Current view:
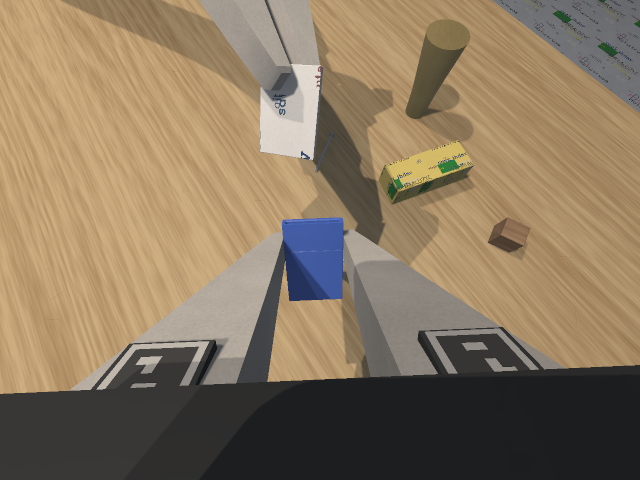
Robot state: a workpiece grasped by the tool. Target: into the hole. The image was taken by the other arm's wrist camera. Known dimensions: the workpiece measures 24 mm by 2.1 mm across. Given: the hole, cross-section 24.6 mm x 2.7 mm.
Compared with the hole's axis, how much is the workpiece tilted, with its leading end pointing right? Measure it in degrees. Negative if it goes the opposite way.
-7
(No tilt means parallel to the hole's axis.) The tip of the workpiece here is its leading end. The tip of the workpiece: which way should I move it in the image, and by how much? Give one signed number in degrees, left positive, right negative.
-7°
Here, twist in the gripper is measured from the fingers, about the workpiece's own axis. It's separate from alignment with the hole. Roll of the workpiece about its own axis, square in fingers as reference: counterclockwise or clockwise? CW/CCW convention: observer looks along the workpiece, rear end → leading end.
Counterclockwise
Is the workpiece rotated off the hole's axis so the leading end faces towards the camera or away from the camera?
Towards
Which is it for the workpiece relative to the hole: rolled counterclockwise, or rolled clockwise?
Clockwise
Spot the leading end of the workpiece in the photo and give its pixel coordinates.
(286, 155)
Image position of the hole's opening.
(312, 221)
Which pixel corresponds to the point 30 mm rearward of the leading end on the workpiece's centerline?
(291, 70)
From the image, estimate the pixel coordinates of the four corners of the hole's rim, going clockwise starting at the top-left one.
(286, 221), (338, 218), (339, 221), (285, 223)
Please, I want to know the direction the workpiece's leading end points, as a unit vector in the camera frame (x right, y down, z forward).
[-0.09, 0.90, 0.42]
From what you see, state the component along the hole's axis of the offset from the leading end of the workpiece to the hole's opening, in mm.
30 mm
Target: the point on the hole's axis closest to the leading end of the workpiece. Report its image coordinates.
(309, 154)
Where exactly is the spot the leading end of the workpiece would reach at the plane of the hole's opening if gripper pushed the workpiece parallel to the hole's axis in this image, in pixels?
(292, 222)
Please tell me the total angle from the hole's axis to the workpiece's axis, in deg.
8 degrees
